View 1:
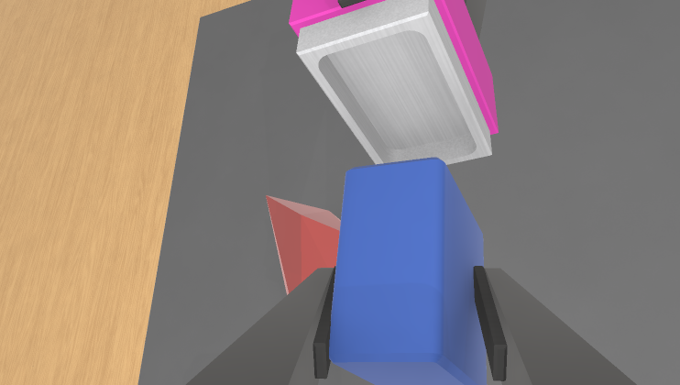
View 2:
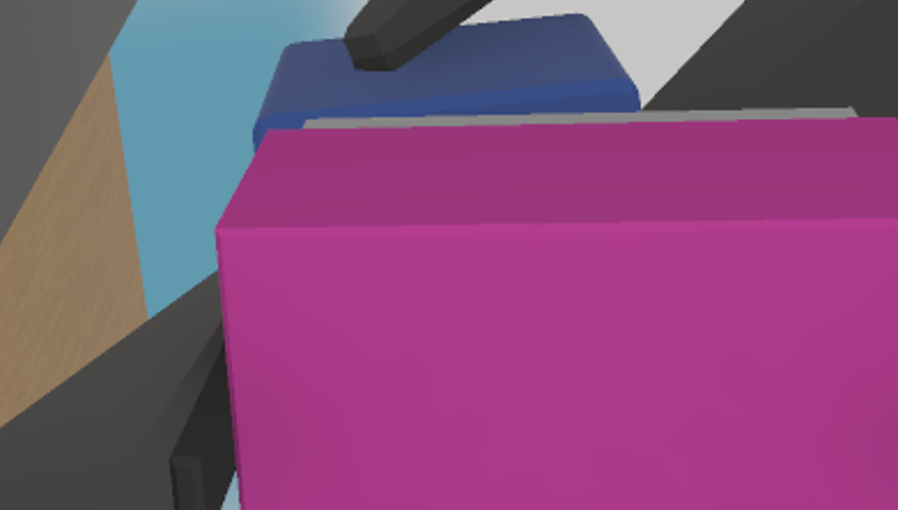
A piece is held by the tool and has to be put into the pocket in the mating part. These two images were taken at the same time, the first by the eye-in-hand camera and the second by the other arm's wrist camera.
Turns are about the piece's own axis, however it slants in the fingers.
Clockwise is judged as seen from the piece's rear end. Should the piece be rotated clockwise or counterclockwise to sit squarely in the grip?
Clockwise

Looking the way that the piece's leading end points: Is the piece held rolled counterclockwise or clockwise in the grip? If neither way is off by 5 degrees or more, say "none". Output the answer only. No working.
Counterclockwise

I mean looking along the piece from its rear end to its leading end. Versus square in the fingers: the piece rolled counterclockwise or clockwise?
Counterclockwise

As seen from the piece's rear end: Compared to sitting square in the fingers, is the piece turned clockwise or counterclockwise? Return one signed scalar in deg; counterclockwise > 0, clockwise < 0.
18
